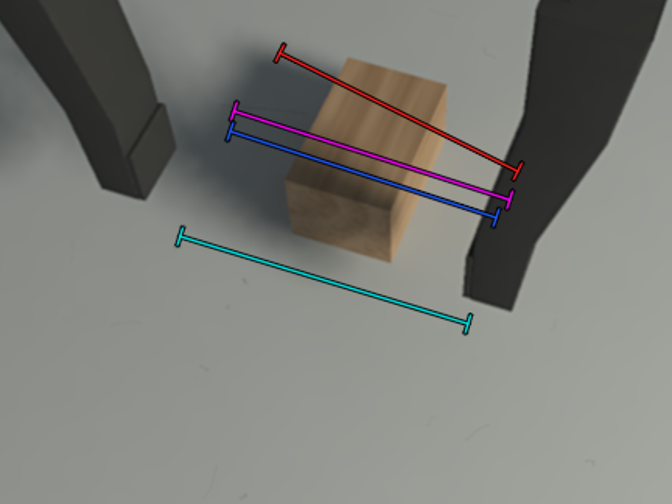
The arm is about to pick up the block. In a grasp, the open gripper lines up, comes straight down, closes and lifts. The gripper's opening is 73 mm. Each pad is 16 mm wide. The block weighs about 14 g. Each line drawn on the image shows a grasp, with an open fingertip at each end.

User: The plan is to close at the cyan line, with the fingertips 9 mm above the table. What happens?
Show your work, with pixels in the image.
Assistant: Open fingertips: [180, 236] and [467, 323]
Way in: clear.
Between the pads: nothing. They close 7 mm to the side of it.
Answer: The fingers miss it, and close on air.
